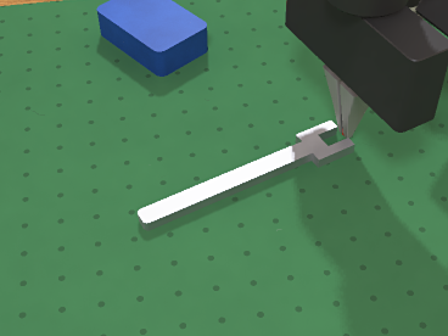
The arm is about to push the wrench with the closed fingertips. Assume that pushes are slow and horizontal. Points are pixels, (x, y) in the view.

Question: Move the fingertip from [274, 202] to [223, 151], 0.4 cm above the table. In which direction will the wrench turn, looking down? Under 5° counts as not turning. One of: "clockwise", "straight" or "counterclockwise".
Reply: clockwise
